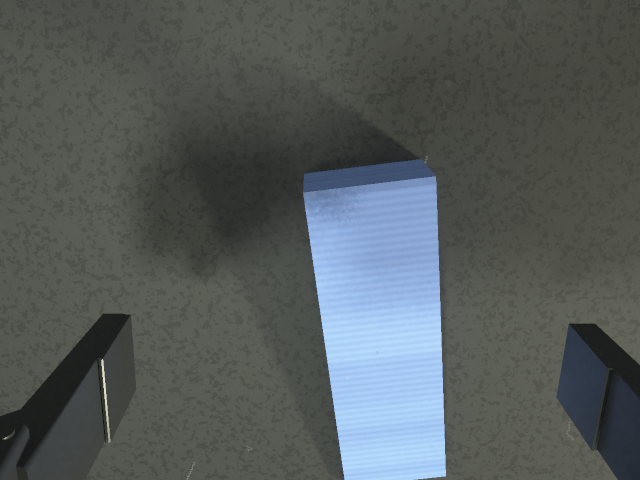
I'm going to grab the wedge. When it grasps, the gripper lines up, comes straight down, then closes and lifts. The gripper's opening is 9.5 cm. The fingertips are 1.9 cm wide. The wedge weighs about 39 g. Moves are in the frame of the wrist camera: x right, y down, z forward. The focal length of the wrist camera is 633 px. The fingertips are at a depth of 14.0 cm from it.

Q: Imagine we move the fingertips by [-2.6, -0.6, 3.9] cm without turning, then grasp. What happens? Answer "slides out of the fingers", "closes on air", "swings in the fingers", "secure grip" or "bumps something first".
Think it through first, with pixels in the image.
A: Open fingertips: [81, 307] and [417, 314]
Their height above the table: 1.0 cm
Way in: a finger hits the wedge at [423, 291].
Answer: bumps something first

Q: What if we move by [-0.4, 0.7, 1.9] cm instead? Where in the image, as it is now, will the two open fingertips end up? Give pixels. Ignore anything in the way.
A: [138, 367] and [515, 375]

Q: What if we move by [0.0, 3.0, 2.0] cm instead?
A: [156, 458] and [530, 464]

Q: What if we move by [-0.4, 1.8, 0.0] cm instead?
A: [117, 432] and [546, 439]

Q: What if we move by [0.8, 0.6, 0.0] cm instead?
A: [170, 380] and [597, 388]

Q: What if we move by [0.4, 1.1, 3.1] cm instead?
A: [184, 373] and [534, 380]

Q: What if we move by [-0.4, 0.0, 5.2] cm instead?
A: [170, 322] and [483, 328]
